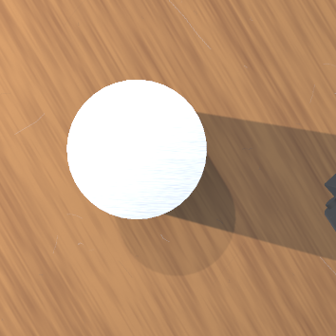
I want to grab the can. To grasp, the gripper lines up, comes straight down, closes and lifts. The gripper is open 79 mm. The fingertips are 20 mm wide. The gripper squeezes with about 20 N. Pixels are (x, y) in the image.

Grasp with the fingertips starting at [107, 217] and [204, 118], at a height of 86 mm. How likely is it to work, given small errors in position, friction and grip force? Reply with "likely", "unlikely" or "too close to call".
likely
